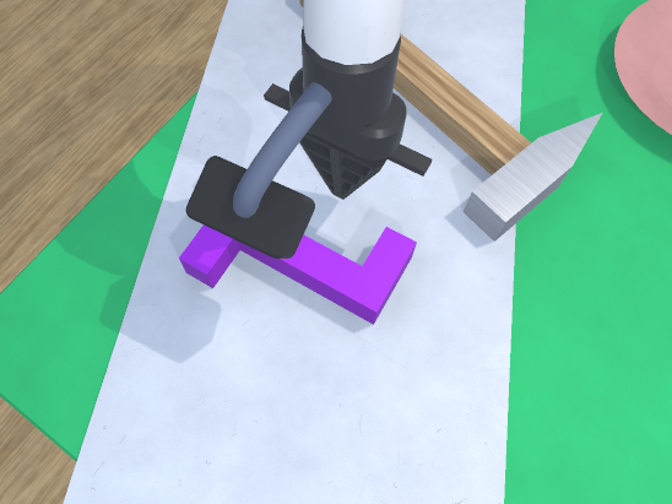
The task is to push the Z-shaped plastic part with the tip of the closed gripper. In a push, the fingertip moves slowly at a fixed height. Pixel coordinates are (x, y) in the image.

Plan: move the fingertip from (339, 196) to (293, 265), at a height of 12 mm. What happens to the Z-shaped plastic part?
It slides along with almost no turn.
